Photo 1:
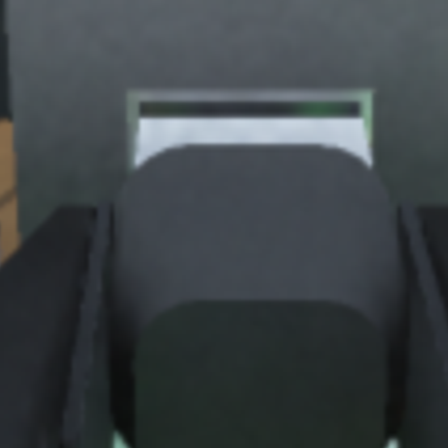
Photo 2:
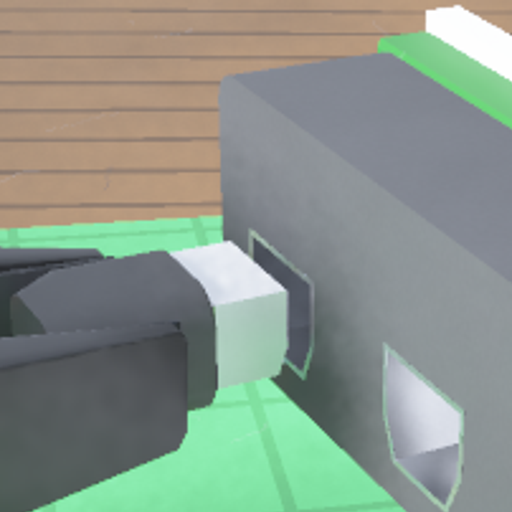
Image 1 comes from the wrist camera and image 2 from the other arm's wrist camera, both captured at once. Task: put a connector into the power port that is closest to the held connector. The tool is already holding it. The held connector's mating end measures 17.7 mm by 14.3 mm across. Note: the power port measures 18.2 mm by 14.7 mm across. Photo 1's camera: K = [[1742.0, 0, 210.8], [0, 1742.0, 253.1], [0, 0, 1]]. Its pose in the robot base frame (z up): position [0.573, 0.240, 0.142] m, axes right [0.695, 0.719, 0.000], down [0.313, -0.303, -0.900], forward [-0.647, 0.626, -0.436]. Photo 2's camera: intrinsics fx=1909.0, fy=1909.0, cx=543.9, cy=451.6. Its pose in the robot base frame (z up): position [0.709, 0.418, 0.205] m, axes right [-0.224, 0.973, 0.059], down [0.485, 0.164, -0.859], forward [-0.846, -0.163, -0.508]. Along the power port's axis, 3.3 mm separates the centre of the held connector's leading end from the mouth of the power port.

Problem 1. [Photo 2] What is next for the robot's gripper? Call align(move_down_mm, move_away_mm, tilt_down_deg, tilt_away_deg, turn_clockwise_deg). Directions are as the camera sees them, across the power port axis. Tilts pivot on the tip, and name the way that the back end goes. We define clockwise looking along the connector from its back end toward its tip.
align(0.2, 0.1, 0, 0, 0)

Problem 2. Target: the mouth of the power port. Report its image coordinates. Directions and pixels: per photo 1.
(249, 183)

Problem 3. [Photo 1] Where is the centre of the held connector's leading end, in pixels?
(250, 198)

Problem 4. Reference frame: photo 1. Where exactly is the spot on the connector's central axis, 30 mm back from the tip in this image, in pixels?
(259, 382)

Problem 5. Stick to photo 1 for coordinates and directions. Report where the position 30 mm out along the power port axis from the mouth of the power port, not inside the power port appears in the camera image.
(257, 360)

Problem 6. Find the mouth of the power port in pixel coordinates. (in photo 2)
(281, 307)

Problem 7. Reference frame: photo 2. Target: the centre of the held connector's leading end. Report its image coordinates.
(260, 311)

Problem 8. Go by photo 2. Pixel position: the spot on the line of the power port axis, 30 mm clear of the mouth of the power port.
(77, 352)

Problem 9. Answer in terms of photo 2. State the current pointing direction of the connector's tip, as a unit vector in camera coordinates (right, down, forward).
[0.84, -0.23, 0.49]

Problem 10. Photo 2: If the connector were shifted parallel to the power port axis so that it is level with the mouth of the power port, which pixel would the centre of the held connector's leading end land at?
(281, 306)

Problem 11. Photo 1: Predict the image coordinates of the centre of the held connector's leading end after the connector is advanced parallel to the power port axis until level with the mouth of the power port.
(249, 181)
